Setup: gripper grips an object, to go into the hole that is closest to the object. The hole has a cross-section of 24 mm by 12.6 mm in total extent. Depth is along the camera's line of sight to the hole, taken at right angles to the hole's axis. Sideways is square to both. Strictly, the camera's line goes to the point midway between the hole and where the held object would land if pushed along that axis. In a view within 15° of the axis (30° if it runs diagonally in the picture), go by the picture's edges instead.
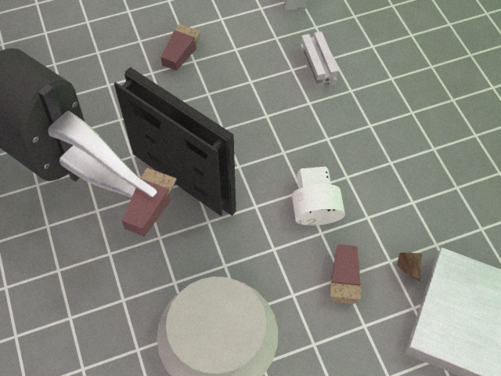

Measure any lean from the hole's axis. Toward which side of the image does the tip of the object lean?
Left
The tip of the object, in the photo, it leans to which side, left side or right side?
left
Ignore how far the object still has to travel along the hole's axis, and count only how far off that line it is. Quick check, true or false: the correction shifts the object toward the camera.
True
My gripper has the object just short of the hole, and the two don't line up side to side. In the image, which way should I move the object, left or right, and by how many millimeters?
Right, 3.7 mm
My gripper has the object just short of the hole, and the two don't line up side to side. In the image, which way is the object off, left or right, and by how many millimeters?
Left, 3.7 mm
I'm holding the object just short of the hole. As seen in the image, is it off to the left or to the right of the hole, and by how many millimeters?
To the left, 3.7 mm
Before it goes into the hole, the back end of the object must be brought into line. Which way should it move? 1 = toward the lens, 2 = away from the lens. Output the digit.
2
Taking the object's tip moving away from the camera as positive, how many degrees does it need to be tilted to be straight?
-8°
